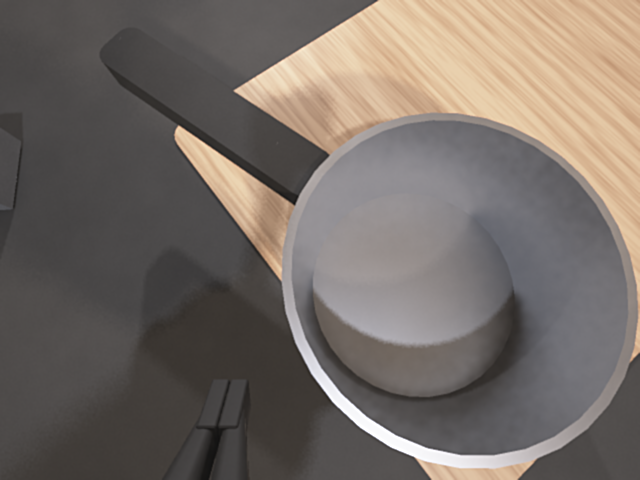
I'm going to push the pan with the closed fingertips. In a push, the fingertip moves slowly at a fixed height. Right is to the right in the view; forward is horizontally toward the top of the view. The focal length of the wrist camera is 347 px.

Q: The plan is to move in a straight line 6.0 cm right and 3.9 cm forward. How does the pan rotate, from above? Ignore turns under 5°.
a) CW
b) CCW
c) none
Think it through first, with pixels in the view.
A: The push goes from (232, 393) to (394, 284).
In the view, it goes mostly right.
The center of mass is at (412, 272). Projected to the push's height, it's at (429, 262).
The push's line passes through the center of mass.
Pushing right, through the center of mass, slides it with almost no turn.
Answer: c

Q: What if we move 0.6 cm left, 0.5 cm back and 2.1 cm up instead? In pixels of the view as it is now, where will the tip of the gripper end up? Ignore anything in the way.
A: (194, 423)

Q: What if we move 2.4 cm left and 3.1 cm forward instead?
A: (173, 305)

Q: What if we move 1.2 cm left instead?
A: (197, 394)

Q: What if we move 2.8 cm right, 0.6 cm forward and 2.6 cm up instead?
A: (310, 385)

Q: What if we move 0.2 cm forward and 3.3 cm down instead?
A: (248, 377)

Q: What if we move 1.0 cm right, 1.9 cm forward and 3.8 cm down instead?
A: (274, 337)

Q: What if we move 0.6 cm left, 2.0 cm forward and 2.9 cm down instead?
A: (235, 335)
